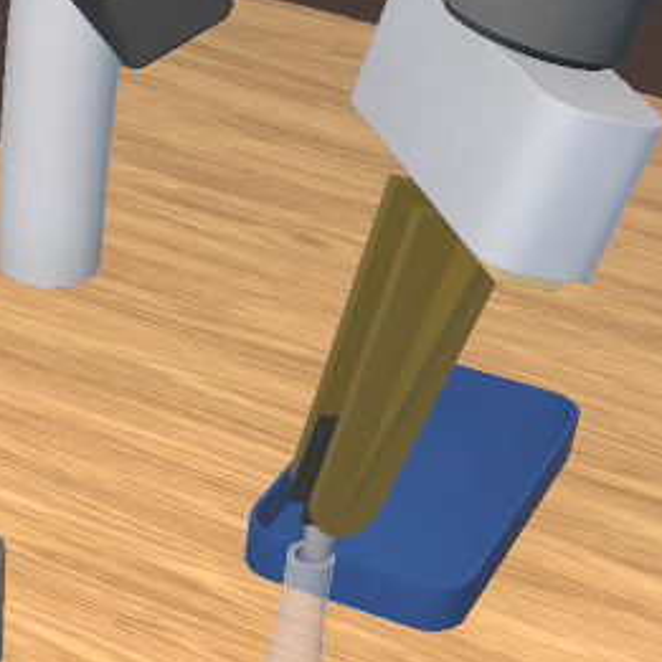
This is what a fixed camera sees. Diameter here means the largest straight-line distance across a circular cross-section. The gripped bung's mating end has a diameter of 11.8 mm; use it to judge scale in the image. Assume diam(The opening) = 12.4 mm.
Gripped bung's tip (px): (317, 551)
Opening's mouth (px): (311, 554)
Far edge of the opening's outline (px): (313, 544)
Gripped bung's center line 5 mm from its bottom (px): (320, 539)
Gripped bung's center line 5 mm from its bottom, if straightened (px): (319, 539)
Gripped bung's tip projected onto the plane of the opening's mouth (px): (317, 554)
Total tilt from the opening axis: 1°
